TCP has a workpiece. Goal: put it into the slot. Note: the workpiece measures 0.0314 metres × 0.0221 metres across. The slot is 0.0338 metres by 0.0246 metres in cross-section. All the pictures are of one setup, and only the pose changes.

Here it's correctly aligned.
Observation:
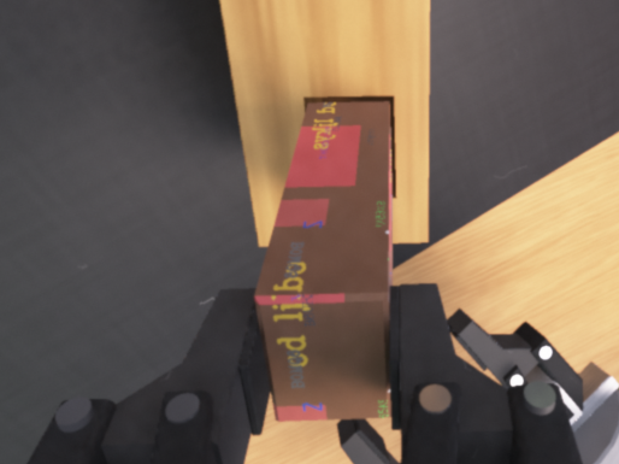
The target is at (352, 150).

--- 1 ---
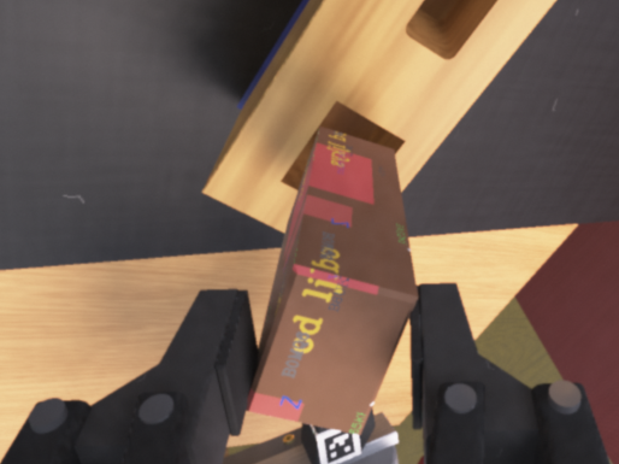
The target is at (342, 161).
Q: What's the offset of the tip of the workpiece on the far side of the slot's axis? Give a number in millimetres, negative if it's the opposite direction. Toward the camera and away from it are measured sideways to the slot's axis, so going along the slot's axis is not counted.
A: 0.2

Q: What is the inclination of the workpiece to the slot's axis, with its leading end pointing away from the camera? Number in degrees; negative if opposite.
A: 10

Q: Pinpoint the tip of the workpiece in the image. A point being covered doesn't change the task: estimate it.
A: (340, 185)

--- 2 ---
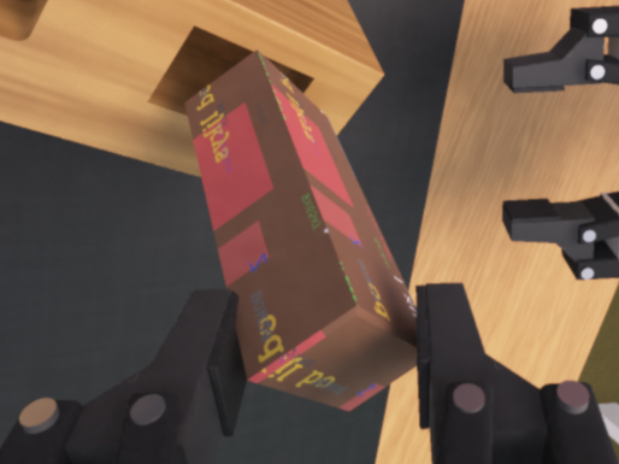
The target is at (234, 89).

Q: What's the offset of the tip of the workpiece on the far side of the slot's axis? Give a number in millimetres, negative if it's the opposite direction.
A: 4.7

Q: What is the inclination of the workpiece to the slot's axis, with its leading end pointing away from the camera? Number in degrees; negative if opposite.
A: -3

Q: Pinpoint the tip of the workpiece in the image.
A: (260, 108)

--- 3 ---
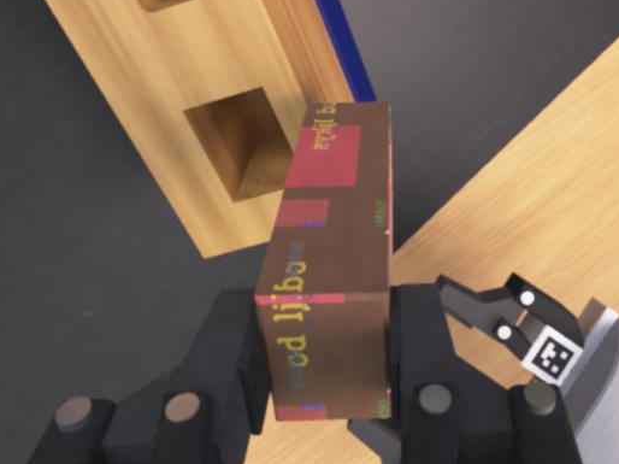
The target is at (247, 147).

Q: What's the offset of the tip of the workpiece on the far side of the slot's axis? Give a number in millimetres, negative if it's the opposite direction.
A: -12.1

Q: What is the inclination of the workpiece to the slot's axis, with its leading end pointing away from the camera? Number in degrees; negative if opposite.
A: 0

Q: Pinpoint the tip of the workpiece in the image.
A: (352, 150)

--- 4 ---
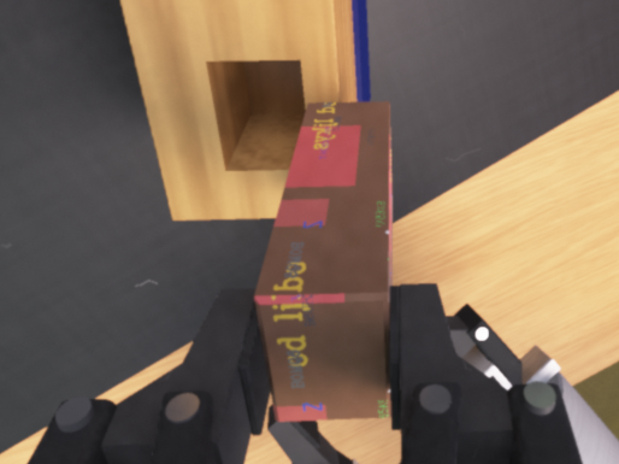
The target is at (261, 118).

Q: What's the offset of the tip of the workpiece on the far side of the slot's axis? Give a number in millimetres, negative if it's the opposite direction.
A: 3.1

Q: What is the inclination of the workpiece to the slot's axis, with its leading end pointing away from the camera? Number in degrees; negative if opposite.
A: 0

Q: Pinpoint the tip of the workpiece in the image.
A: (352, 150)

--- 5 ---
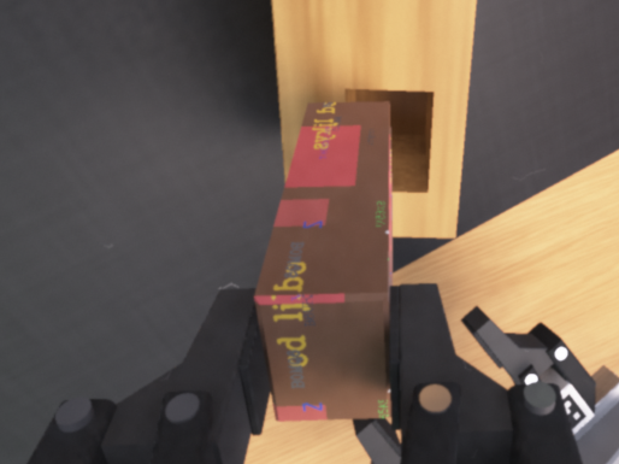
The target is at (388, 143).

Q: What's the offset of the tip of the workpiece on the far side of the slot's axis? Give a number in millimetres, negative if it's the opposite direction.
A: 1.7

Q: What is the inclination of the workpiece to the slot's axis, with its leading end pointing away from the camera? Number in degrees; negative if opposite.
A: 0

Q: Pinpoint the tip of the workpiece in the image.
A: (352, 150)

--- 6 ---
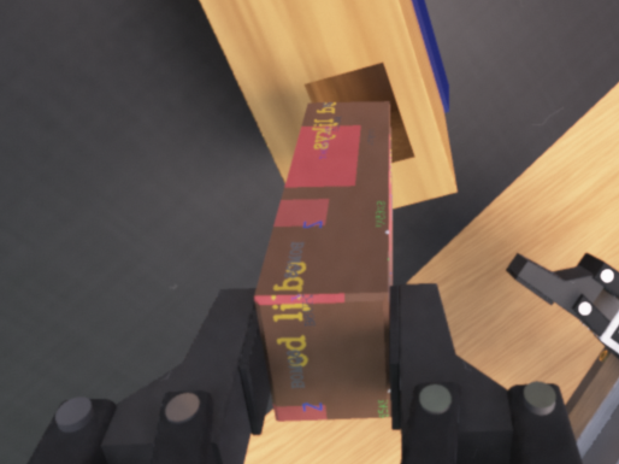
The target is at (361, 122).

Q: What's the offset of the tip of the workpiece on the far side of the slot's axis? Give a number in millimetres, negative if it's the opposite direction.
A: 1.0

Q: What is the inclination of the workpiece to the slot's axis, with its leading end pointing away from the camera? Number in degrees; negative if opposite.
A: 0

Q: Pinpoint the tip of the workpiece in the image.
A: (352, 150)

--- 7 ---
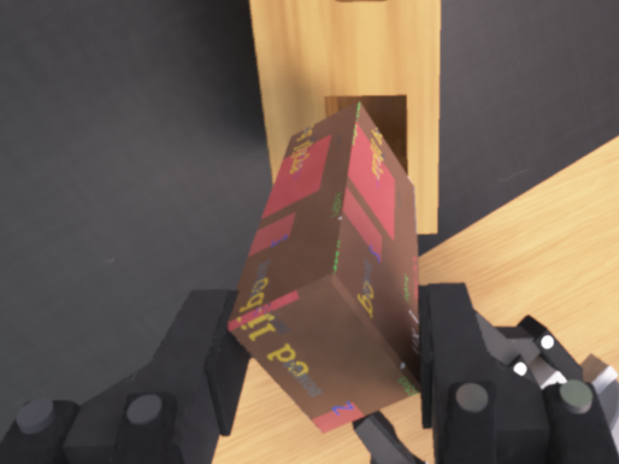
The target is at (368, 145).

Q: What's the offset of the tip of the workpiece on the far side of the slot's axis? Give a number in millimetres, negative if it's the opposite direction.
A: -2.1

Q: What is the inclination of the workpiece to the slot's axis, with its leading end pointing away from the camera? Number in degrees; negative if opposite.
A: 1

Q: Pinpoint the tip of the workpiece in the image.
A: (354, 160)
